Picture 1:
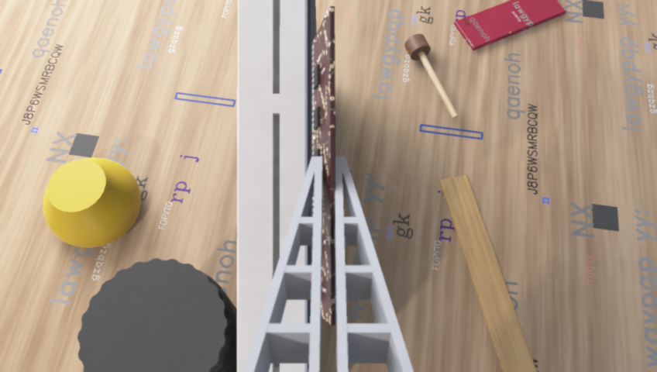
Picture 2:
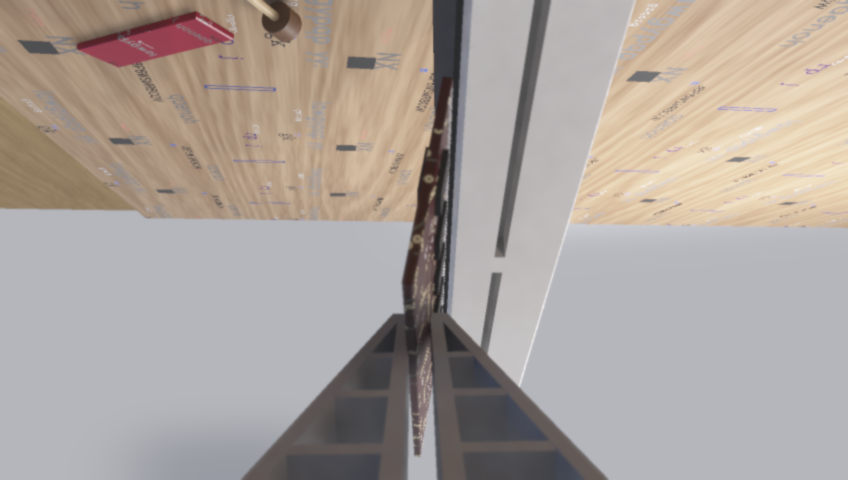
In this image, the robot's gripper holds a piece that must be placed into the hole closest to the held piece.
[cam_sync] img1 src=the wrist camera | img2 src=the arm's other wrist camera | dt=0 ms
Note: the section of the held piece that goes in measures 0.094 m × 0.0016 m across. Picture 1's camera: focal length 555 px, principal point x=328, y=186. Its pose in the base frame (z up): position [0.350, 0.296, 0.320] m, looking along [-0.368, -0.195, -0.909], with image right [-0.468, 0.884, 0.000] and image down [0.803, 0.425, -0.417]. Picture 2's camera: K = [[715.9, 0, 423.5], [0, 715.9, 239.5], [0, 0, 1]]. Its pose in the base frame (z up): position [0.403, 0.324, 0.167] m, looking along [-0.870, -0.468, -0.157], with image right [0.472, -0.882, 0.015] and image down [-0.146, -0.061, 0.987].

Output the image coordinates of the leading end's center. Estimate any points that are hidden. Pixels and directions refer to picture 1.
x=314, y=173

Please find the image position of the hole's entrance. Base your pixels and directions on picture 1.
x=276, y=242

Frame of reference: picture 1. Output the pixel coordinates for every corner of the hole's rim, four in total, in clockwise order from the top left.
x=272, y=117, x=279, y=117, x=279, y=368, x=272, y=368

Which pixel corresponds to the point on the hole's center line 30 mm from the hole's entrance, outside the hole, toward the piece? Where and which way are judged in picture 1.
x=267, y=249

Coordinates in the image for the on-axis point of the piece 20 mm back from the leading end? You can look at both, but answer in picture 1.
x=324, y=167

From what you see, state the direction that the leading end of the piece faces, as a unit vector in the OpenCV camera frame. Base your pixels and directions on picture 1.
[-0.18, 0.07, 0.98]

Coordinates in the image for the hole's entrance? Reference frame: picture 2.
x=521, y=124

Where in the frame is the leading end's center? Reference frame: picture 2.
x=442, y=233

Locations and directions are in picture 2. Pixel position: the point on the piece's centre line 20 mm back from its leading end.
x=427, y=321

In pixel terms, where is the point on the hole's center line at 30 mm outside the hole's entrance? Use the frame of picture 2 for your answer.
x=538, y=264

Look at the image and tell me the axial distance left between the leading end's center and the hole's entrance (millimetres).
7.5

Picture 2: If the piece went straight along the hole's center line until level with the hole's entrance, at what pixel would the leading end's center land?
x=441, y=203

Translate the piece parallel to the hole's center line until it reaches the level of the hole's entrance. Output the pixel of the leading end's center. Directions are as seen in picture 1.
x=315, y=174

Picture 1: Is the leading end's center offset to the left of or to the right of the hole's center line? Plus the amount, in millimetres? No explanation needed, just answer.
14.3 mm right

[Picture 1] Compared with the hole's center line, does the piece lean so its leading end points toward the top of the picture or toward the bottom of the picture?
down

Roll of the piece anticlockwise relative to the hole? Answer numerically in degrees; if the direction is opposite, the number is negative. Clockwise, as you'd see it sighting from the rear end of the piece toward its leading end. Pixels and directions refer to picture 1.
0

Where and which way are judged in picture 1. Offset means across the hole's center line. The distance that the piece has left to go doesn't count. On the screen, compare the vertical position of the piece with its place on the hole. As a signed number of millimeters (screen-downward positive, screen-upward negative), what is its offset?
-24.9 mm

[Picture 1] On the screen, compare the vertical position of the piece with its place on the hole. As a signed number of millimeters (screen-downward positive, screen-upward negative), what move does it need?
+24.9 mm

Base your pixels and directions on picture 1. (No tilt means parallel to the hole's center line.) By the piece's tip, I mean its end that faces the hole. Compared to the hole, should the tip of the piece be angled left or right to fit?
Right.

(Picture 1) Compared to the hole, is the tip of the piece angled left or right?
Left.
